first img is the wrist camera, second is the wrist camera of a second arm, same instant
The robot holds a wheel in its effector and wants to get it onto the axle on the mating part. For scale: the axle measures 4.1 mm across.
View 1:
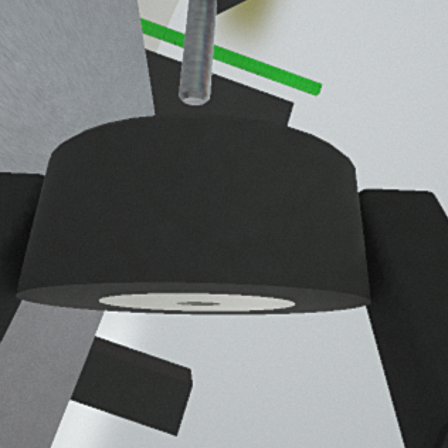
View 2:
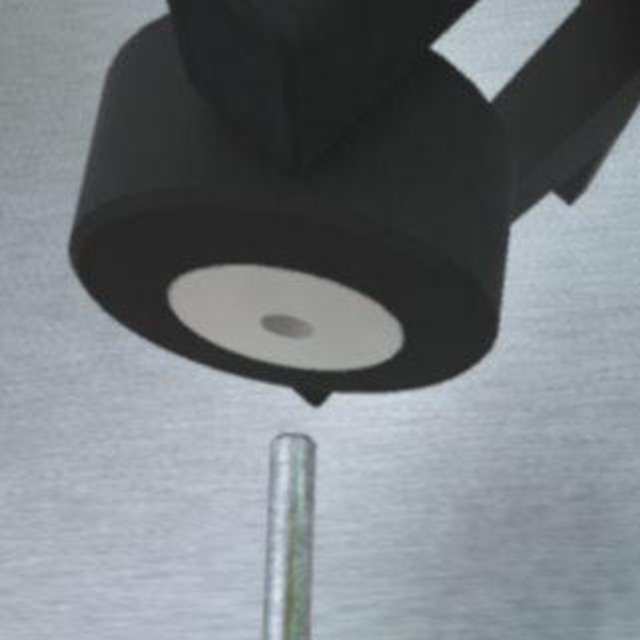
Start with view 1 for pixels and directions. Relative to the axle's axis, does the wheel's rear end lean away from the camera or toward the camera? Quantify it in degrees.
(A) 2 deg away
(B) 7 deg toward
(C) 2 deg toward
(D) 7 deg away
B
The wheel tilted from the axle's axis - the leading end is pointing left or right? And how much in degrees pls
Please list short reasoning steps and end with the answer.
Leading end at (206, 175)
10 mm back along its center line: (201, 262)
If it were straight, that would be at (199, 263)
The difference has a component of 0.8 px right
At about 8.89 px/mm, that's 0.8 / 8.89 = 0.1 mm
Its rear end leans asin(0.1 / 10) = 1° that way, so its leading end points left
Answer: left, 1 deg
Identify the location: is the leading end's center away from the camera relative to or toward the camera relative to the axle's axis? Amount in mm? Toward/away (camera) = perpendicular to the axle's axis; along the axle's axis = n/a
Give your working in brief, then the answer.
View 1: leading end at (206, 175), axle at (193, 101)
View 2: leading end at (287, 327), axle at (293, 436)
Let g be the gap along the axis, d the offset away from view 1's camera, and s the offset to the right in view 1
s ≈ 2.3 mm
In view 1 it looks 8.9 mm out along the axis: 0.94 g + 0.34 d - 0.01 s = 8.9
In view 2 it looks -0.9 mm across the axis (right is positive): -0.99 d - 0.13 s = -0.9
Solving: g = 9.3 mm, d = 0.6 mm
Answer: away, 0.6 mm
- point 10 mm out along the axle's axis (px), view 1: (187, 179)
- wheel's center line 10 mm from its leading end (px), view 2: (304, 221)
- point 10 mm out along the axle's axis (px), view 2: (297, 329)
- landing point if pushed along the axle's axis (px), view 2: (283, 429)
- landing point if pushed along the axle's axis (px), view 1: (211, 104)
